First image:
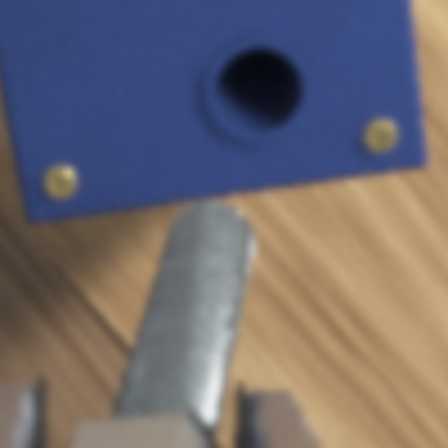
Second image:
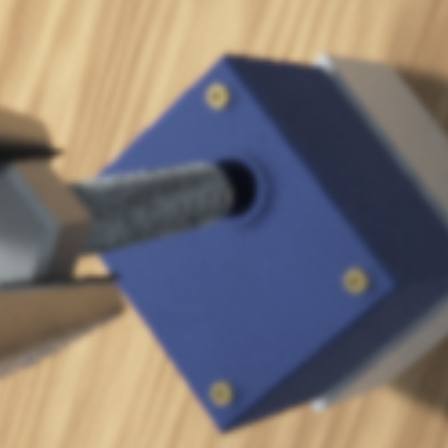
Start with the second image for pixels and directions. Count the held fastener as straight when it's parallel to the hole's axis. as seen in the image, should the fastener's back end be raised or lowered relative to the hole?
it should be raised.
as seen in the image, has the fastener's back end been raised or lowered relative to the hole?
it's been lowered.
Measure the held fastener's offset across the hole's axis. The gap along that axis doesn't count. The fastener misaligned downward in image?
Yes
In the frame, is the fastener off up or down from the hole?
down
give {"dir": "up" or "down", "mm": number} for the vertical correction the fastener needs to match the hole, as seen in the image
{"dir": "up", "mm": 1}
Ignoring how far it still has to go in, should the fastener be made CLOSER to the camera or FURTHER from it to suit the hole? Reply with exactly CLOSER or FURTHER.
FURTHER
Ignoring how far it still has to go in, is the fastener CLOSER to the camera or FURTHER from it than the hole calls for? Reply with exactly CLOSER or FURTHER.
CLOSER
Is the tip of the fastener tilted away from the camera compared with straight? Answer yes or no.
yes
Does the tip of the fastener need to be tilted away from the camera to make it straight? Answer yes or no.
no
